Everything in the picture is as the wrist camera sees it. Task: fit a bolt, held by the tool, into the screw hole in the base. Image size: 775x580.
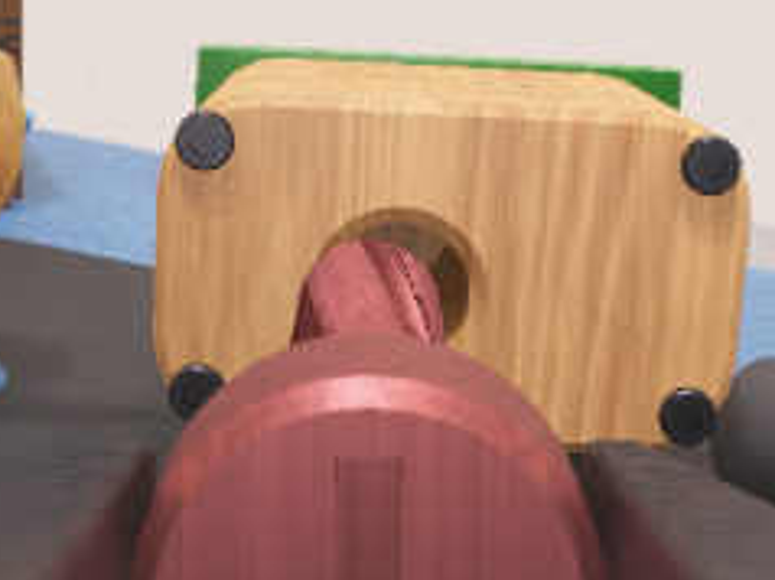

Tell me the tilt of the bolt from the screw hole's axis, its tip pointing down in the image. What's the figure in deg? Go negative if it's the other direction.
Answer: -1
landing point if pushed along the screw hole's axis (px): [367, 296]
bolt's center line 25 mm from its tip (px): [368, 356]
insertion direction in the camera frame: [0.00, -0.26, 0.96]

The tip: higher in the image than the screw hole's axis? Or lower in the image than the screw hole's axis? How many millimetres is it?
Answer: 0.0 mm

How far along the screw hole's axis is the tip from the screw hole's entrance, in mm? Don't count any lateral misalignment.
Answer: Hard to tell when looking along the axis: roughly 0 to 24 mm. A side view would help.
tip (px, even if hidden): [368, 308]
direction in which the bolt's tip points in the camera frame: [0.00, -0.28, 0.96]
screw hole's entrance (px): [398, 296]
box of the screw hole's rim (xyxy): [326, 224, 470, 367]
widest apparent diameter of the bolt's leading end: 129 px
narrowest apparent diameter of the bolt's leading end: 127 px
